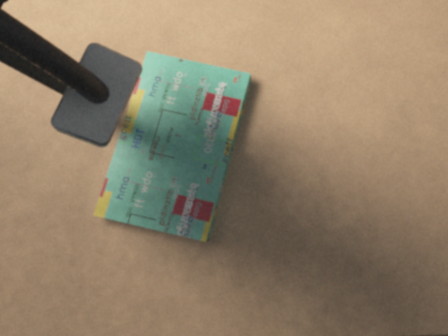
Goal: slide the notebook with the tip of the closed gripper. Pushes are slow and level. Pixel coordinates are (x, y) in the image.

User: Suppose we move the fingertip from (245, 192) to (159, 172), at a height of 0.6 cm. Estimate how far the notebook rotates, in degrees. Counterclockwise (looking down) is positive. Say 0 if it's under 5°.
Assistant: -28
